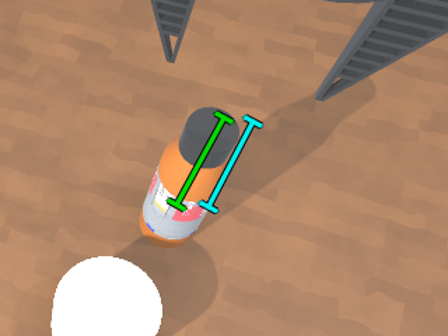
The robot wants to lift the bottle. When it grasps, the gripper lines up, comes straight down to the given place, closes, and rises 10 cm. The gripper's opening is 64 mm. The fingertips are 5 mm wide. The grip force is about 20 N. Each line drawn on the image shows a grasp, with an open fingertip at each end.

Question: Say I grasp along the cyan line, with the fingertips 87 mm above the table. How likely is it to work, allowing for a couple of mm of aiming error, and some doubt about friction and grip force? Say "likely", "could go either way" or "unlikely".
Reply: unlikely
